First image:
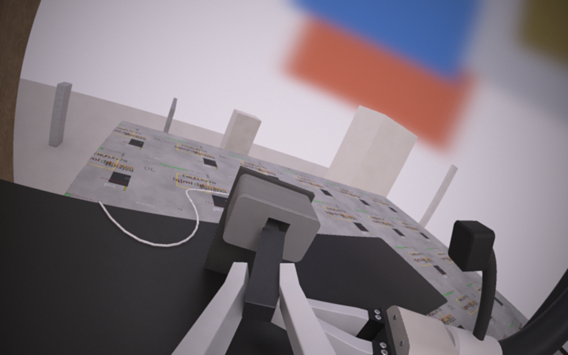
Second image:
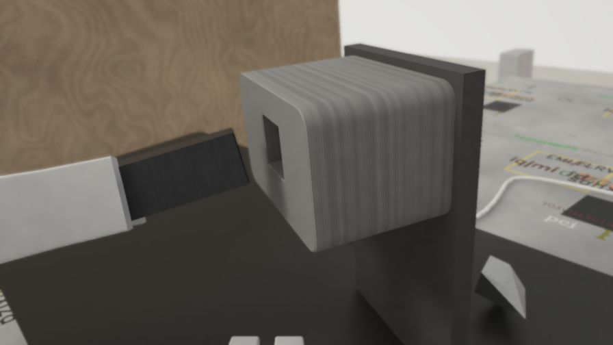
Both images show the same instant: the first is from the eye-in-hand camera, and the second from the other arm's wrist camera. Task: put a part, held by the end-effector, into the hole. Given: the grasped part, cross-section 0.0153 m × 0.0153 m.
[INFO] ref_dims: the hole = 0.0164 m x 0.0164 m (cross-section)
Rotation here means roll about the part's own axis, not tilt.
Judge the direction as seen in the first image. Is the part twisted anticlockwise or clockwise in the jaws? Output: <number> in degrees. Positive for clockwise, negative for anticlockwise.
12
